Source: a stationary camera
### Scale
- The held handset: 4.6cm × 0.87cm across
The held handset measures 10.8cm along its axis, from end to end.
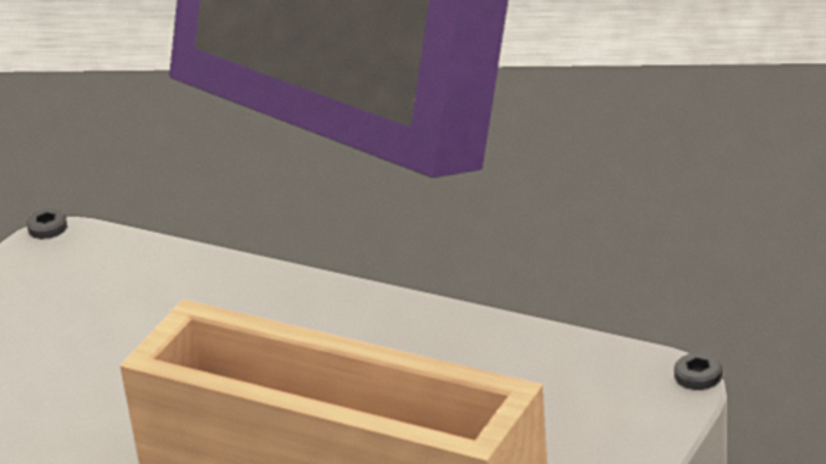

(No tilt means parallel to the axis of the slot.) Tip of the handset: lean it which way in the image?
Right

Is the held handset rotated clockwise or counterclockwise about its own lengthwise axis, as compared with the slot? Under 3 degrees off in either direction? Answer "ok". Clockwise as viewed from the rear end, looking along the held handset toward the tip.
clockwise

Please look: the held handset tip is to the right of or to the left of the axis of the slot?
right

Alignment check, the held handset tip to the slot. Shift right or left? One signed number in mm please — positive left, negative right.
3.0

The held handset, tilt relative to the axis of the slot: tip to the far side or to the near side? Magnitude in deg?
15.4 degrees to the near side

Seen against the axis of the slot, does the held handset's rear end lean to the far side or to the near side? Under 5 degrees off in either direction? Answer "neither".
far side

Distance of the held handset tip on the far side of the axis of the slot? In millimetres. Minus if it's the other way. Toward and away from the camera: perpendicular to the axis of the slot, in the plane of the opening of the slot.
6.2
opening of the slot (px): (325, 374)
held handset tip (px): (318, 122)
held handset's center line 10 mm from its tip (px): (328, 42)
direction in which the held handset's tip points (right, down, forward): [-0.11, 0.93, 0.35]
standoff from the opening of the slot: 33.6 mm
